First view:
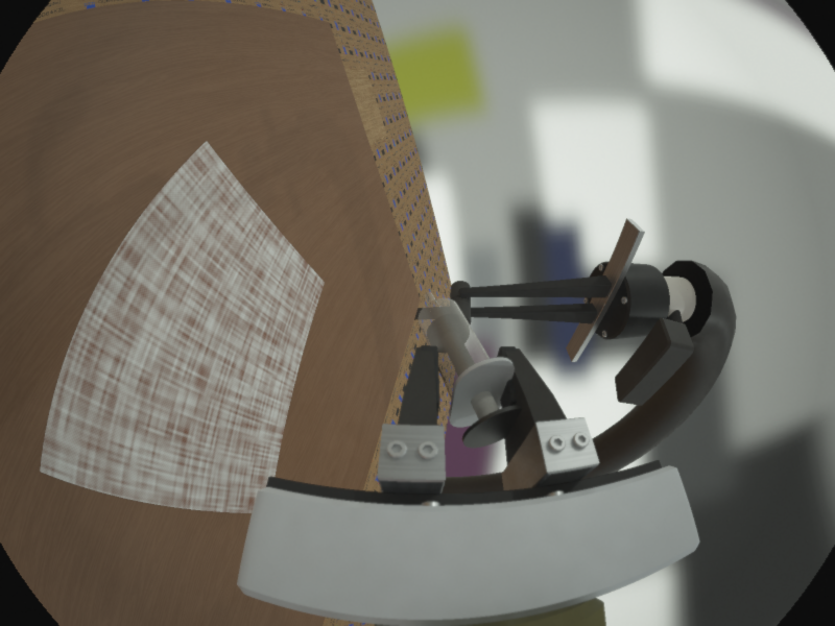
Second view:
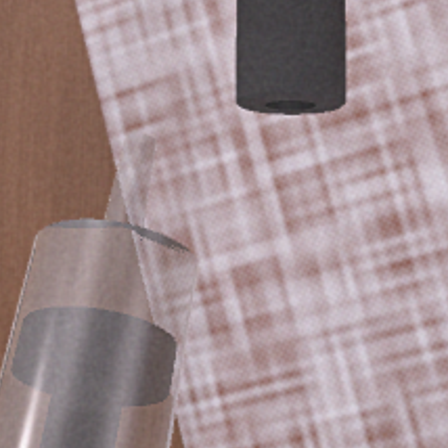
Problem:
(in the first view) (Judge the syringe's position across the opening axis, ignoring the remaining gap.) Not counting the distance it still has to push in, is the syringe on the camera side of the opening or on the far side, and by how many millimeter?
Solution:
On the camera side, 21 mm.

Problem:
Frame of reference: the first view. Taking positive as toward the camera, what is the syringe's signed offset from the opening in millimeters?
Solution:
+21 mm

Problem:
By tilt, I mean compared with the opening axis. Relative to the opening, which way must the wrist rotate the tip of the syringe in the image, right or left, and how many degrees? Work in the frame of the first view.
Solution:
Right, 22 degrees

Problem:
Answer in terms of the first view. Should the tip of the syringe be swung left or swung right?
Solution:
It should be swung right.

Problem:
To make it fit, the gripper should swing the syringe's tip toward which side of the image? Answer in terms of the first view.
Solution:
Right

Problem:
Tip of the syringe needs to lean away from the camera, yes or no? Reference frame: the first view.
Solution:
No

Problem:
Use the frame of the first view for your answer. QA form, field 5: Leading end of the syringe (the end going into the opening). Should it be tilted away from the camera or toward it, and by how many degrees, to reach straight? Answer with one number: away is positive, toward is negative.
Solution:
-5°

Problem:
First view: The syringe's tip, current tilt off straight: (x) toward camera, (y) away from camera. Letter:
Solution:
y

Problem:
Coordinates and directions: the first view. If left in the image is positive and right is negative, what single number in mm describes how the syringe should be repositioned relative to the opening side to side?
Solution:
-19 mm

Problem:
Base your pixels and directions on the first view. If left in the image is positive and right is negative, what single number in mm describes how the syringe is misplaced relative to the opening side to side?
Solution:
+19 mm
